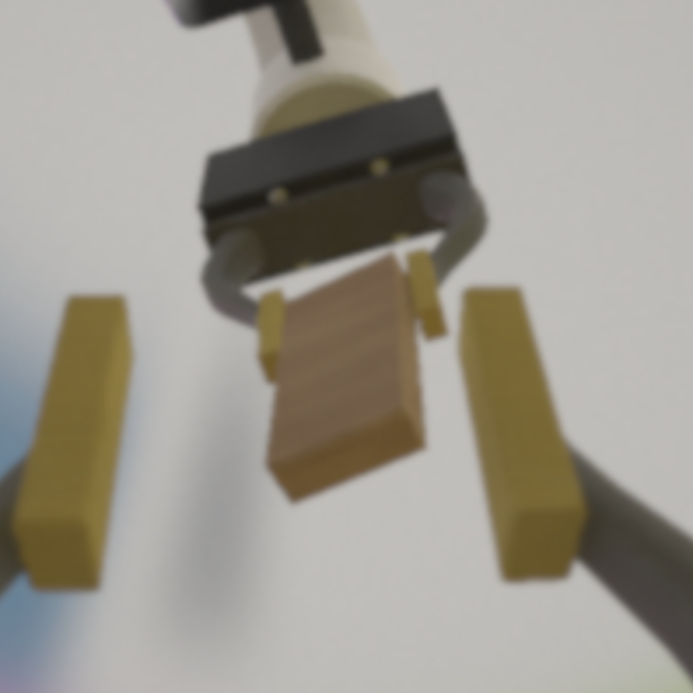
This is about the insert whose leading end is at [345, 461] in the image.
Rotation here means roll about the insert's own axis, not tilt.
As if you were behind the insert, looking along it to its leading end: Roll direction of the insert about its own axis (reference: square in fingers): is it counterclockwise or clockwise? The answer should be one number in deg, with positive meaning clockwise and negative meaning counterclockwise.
12
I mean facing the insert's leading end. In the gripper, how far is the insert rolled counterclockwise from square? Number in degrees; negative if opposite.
12
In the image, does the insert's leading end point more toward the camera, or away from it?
toward
